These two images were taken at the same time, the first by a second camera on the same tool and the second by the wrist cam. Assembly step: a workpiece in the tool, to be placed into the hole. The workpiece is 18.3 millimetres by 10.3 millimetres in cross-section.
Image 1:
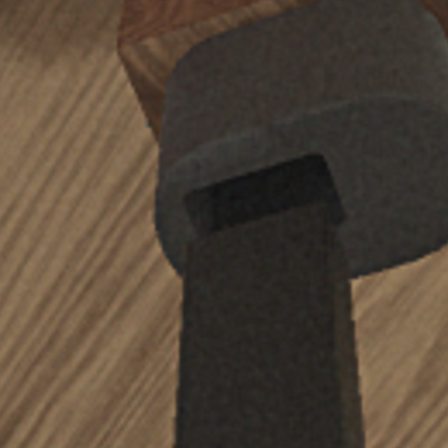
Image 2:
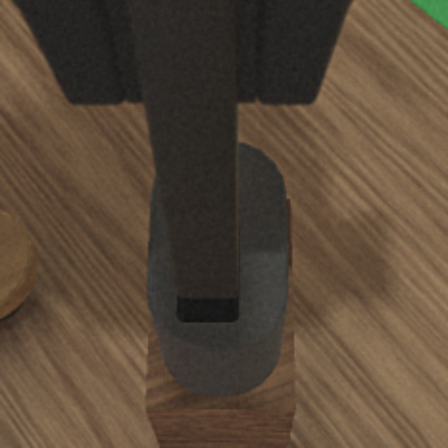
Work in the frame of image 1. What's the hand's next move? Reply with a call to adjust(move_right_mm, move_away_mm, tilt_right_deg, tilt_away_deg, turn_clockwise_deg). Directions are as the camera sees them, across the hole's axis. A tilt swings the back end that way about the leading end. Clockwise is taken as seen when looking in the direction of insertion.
adjust(-0.2, -0.3, 0, 0, 0)

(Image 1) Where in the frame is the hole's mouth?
[264, 208]

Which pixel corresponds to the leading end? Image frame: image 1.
[267, 251]

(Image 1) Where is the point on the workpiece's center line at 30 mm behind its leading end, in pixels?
[269, 395]

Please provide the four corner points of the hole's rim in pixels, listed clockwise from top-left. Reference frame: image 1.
[179, 194], [321, 150], [349, 222], [209, 264]

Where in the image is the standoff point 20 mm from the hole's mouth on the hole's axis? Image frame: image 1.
[266, 293]

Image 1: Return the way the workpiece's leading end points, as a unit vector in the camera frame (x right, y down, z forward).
[-0.01, -0.54, 0.84]

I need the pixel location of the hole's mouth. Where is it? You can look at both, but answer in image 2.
[208, 271]

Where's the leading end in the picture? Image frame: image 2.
[208, 249]

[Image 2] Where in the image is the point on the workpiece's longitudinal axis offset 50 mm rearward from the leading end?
[196, 97]

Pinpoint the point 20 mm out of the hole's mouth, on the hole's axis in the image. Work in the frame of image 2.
[204, 226]

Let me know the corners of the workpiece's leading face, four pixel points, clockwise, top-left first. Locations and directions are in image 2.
[184, 205], [234, 205], [233, 295], [181, 295]

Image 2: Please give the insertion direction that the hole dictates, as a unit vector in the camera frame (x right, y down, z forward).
[0.00, 0.45, 0.89]

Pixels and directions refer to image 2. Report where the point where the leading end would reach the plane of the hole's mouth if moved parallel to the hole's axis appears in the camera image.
[210, 270]

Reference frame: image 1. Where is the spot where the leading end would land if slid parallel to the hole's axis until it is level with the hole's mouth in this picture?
[266, 210]
